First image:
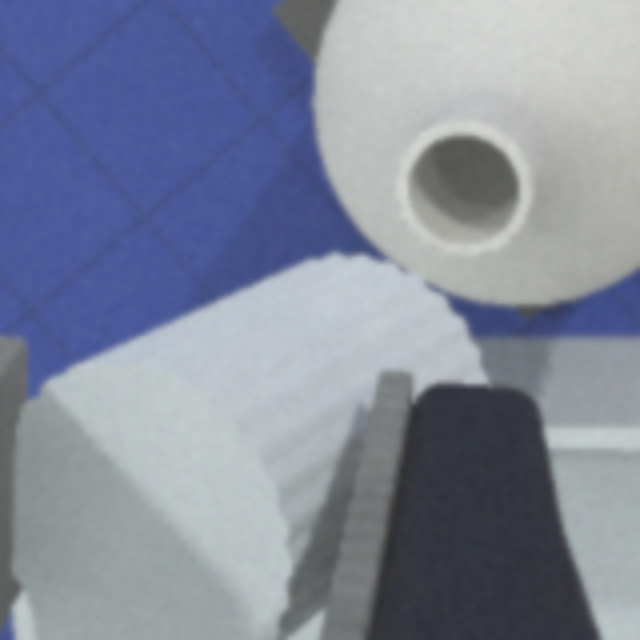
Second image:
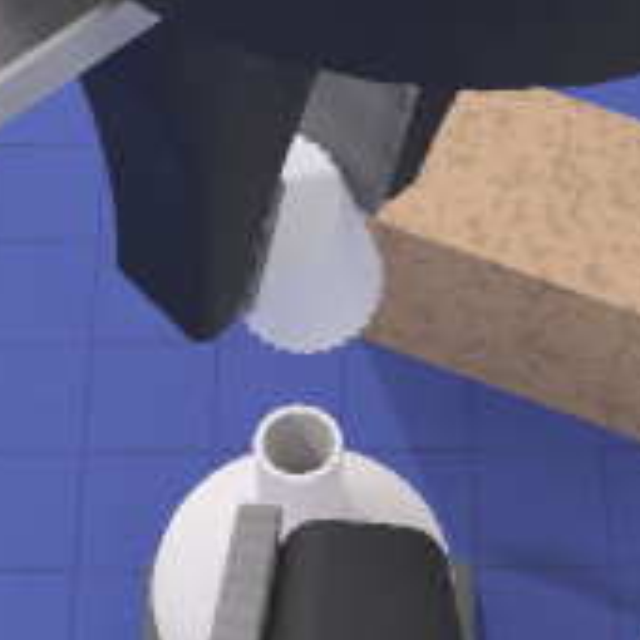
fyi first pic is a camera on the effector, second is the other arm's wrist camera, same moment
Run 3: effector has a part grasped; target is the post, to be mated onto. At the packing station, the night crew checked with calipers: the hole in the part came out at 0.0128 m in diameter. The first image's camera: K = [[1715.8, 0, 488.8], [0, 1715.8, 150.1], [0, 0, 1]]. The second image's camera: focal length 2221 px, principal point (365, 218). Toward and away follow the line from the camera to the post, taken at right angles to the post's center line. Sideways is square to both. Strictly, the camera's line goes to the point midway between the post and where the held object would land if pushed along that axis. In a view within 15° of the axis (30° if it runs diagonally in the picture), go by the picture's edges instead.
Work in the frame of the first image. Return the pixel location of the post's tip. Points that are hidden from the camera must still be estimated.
(463, 189)
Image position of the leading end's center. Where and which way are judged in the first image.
(361, 392)
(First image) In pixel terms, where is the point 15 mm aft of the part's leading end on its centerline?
(224, 478)
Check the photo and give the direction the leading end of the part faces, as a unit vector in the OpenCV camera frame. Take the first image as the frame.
[0.40, -0.17, 0.90]
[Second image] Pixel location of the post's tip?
(298, 442)
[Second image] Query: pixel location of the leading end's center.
(310, 283)
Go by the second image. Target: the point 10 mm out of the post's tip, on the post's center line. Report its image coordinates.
(296, 402)
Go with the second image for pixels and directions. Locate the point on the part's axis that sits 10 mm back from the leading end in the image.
(291, 250)
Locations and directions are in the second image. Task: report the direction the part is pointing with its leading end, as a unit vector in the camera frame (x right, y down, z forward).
[0.19, 0.39, 0.90]
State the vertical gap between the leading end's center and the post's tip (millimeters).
39.8
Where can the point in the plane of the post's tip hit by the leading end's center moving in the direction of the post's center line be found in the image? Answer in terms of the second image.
(314, 459)
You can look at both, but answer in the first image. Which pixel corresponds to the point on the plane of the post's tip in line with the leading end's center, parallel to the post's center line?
(457, 227)
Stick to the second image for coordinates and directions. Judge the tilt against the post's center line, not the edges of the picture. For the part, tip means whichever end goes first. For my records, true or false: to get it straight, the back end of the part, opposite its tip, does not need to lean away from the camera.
False
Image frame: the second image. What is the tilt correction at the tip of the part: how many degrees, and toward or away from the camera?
12° toward the camera
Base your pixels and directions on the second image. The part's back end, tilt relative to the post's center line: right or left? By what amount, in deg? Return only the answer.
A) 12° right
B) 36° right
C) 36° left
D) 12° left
D
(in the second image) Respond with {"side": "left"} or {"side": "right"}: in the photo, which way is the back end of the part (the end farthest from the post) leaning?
{"side": "left"}
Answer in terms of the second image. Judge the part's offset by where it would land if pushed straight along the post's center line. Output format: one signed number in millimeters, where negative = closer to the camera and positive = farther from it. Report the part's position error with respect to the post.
-2.5
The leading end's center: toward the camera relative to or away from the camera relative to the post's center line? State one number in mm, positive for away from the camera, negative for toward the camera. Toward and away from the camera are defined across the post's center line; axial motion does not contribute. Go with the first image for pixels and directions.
+3.0
